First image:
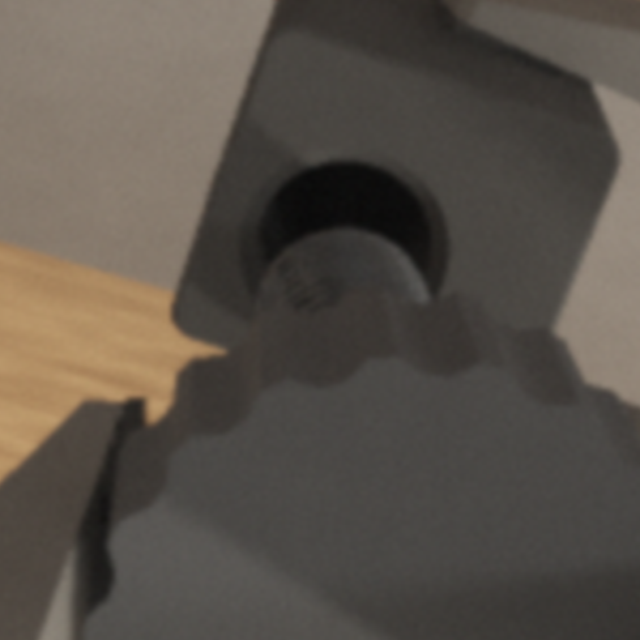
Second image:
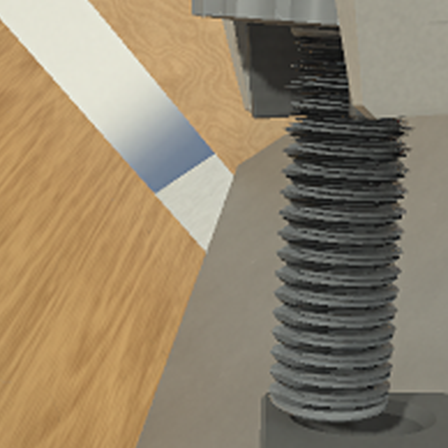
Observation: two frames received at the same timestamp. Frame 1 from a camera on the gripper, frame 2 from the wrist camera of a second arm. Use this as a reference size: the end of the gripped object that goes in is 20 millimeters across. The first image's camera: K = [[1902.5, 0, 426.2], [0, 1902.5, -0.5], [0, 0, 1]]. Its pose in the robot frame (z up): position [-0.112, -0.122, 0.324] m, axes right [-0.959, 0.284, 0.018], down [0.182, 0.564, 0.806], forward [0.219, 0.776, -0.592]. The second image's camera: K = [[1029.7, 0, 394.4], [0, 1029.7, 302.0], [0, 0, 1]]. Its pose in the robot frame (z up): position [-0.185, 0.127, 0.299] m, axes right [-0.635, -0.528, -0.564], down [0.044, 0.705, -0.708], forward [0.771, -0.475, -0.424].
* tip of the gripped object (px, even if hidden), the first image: (341, 307)
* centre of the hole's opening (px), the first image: (344, 249)
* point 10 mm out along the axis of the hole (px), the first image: (341, 278)
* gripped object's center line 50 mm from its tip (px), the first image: (375, 507)
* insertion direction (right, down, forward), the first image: [-0.02, -0.20, 0.98]
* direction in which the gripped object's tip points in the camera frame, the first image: [-0.10, -0.20, 0.97]
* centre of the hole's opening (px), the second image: (363, 415)
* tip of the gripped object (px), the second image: (328, 402)
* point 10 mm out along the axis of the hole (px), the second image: (365, 356)
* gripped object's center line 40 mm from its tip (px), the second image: (346, 154)
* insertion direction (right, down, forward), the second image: [-0.05, 0.99, 0.16]
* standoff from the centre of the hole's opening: 2.6 mm
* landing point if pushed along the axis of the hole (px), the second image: (328, 417)
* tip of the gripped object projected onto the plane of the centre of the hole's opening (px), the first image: (341, 299)
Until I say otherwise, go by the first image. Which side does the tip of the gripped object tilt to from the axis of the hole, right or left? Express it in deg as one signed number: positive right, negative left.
-5
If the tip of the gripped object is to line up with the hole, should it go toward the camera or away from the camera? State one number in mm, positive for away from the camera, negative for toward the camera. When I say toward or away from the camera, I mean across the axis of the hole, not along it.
-6.1
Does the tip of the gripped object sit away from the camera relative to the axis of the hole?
yes
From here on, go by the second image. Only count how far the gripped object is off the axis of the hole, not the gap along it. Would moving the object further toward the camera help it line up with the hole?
No
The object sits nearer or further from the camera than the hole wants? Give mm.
Nearer, 2.2 mm.
